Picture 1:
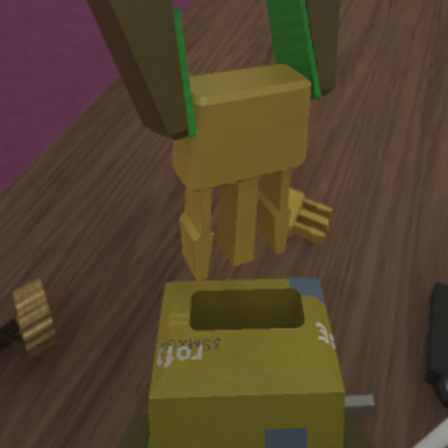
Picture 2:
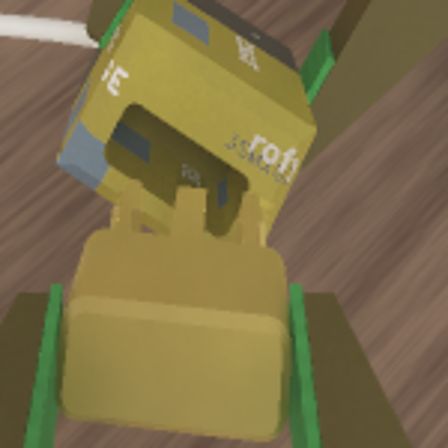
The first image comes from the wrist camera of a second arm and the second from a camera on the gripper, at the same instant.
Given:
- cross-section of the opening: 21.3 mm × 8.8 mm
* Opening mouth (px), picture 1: [246, 308]
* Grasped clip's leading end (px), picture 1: [234, 252]
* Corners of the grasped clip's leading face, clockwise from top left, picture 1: [181, 252], [265, 226], [285, 251], [197, 281]
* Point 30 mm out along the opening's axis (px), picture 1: [247, 159]
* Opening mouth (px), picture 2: [176, 169]
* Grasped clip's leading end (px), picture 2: [190, 218]
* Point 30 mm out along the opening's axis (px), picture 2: [173, 283]
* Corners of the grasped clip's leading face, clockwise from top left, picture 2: [127, 178], [258, 193], [254, 258], [121, 243]
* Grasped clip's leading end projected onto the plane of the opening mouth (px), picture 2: [189, 178]
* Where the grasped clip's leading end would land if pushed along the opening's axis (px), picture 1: [234, 308]
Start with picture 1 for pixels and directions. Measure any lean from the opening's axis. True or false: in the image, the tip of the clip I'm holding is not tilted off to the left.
False
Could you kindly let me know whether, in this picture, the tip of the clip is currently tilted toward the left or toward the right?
The tip is tilted toward the left.
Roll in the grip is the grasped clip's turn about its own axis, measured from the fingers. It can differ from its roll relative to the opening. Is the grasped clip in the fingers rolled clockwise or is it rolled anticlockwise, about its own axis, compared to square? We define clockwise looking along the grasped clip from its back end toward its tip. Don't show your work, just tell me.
Clockwise
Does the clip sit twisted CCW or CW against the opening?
It sits twisted 26° CCW.
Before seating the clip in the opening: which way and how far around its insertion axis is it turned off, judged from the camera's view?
counterclockwise 26°
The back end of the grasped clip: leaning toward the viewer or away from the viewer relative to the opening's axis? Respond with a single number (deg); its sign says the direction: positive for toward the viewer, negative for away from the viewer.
-1
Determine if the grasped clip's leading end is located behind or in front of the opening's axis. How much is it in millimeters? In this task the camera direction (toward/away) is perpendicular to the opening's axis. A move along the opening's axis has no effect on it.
0.0 mm
